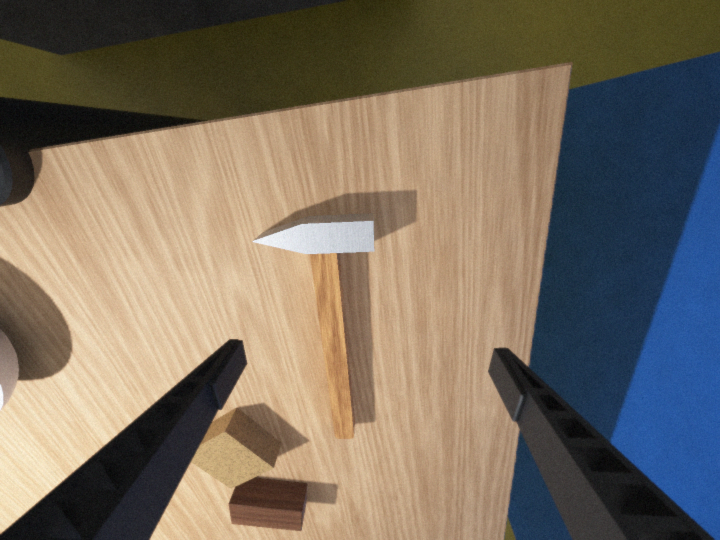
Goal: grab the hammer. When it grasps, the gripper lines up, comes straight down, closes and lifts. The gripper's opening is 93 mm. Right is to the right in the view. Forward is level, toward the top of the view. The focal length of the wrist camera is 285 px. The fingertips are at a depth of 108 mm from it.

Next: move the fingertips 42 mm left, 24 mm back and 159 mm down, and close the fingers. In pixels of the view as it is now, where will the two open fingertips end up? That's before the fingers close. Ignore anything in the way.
(274, 254) and (374, 257)

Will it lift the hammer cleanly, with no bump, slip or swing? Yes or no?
Yes

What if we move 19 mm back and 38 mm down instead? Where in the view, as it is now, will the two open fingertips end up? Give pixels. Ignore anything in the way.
(280, 331) and (455, 337)

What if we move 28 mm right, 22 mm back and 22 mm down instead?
(329, 357) and (524, 363)
